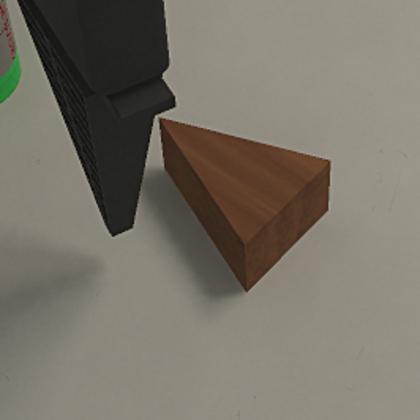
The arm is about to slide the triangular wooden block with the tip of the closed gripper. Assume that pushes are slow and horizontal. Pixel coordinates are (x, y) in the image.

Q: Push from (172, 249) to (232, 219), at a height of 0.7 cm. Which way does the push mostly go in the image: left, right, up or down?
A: right

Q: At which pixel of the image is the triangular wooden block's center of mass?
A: (244, 197)

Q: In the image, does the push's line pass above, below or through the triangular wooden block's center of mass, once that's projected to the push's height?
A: Through it

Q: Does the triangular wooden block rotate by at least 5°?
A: No
